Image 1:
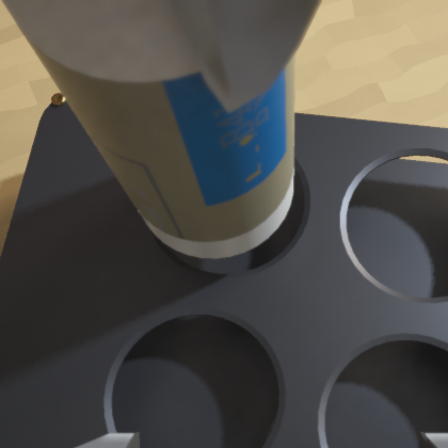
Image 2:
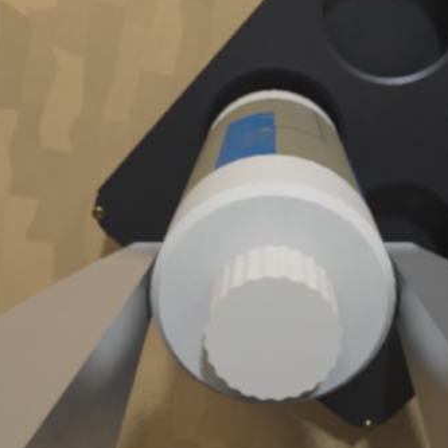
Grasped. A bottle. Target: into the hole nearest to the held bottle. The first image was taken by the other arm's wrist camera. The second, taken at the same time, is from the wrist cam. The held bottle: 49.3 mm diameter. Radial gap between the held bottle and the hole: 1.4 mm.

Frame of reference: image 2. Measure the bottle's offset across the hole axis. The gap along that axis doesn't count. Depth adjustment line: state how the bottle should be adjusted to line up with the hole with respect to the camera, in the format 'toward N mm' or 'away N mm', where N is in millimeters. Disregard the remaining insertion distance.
toward 3 mm
